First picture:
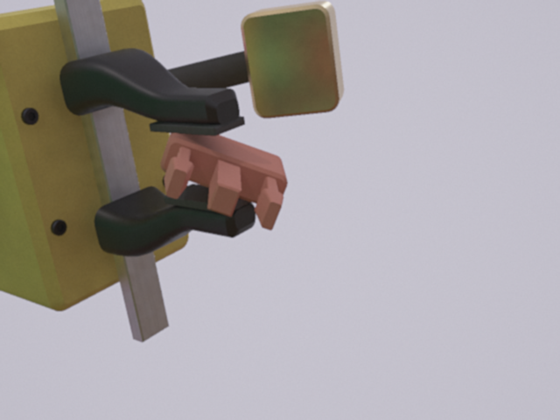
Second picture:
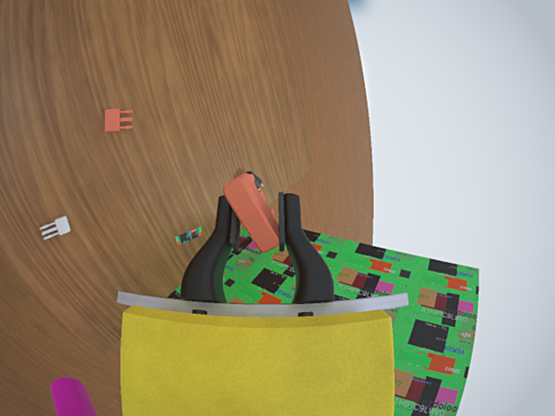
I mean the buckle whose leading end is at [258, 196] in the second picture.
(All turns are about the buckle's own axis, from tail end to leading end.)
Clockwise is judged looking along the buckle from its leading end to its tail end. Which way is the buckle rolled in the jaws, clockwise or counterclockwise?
clockwise
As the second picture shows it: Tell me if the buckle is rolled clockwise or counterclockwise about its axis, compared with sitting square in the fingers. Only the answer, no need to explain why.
counterclockwise
